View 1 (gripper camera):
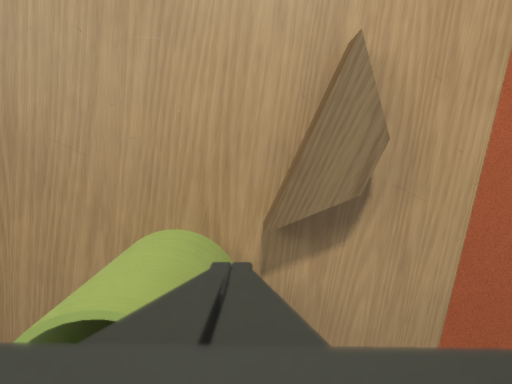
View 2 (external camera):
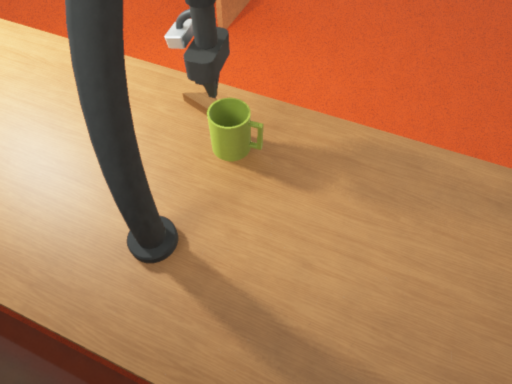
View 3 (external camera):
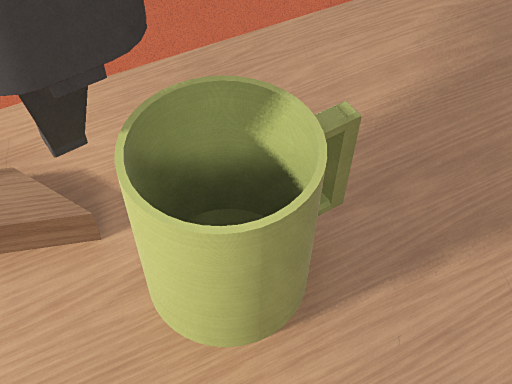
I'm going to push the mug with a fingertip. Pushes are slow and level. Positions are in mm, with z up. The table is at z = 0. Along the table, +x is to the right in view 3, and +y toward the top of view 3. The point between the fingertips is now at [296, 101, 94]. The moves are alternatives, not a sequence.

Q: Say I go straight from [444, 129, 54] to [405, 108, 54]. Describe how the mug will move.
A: It slides along with almost no turn.

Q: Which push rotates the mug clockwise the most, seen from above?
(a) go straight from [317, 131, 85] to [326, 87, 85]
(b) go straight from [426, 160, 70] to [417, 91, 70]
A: (b)

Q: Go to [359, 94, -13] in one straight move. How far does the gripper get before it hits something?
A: About 19 mm
